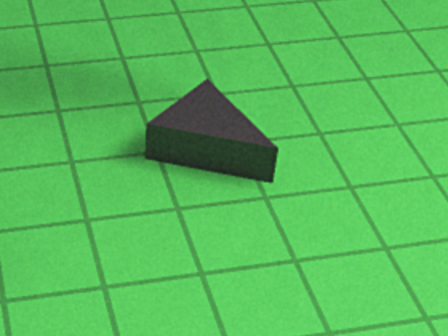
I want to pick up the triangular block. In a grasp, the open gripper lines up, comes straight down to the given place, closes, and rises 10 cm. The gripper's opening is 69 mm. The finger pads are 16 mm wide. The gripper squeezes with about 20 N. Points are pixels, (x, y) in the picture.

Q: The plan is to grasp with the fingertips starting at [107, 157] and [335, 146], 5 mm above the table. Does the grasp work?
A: Yes
